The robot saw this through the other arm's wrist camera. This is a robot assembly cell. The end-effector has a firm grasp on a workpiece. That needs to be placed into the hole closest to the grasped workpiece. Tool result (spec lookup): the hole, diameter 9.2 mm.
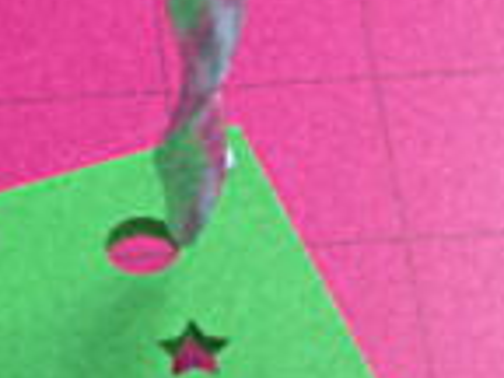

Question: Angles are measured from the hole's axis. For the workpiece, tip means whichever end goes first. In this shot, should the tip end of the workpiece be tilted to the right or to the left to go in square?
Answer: It should be tilted to the right.
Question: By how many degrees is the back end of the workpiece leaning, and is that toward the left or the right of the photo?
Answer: 4°, toward the right.
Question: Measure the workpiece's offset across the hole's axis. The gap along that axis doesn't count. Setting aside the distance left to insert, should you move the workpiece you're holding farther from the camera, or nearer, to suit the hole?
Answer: Farther
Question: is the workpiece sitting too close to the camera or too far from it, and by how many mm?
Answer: too close to the camera, 3 mm
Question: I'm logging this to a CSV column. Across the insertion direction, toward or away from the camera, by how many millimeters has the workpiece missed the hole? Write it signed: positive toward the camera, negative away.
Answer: 3
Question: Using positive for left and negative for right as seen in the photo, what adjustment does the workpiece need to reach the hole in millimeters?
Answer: +5 mm
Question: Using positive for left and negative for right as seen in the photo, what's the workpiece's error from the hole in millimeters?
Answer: -5 mm
